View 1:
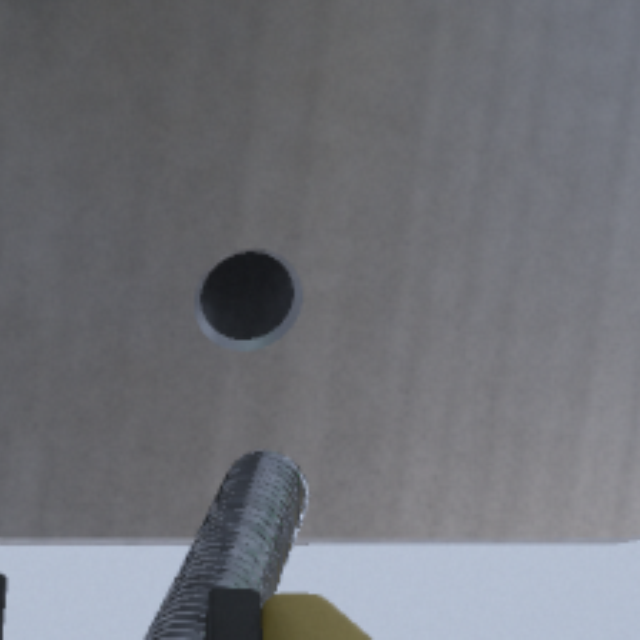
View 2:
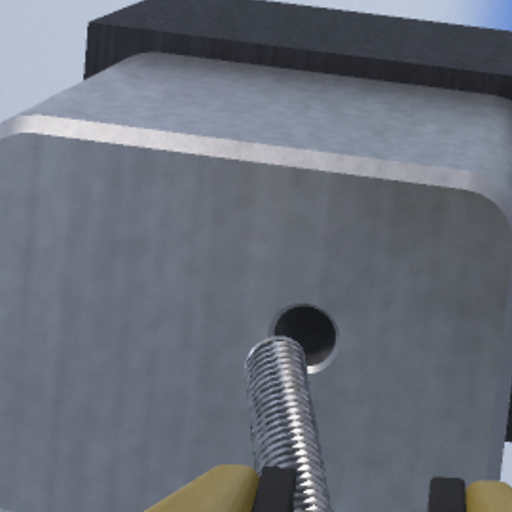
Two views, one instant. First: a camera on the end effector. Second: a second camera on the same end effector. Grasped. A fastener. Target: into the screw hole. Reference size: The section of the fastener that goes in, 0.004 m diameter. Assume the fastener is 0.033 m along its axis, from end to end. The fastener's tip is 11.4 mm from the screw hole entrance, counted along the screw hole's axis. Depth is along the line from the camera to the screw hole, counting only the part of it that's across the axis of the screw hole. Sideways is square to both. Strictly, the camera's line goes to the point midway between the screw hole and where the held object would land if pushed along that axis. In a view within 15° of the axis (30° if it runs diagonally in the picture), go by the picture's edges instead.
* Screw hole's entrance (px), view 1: [248, 299]
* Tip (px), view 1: [266, 491]
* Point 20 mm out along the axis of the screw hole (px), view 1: [319, 529]
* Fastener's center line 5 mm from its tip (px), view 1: [245, 540]
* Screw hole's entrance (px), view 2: [303, 338]
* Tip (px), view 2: [275, 360]
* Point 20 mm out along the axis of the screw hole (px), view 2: [225, 483]
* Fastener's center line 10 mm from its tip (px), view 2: [288, 461]
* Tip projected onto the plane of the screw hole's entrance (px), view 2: [313, 293]
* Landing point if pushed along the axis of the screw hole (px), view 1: [232, 366]

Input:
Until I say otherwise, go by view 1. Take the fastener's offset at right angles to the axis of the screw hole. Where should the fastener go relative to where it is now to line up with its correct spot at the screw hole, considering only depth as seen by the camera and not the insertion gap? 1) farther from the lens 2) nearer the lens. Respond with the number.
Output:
2

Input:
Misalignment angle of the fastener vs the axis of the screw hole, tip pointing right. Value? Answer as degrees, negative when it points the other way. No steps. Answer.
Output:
15

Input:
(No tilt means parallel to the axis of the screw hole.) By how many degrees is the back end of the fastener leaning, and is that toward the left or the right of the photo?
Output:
15°, toward the left.

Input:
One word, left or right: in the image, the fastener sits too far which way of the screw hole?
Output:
left

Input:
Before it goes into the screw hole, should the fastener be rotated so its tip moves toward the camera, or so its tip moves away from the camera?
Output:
It should be rotated so its tip moves toward the camera.

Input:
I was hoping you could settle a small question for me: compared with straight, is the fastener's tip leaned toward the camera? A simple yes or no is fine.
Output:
No

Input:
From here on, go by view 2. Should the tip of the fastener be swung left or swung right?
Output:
It should be swung right.

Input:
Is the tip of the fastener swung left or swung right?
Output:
It's swung left.
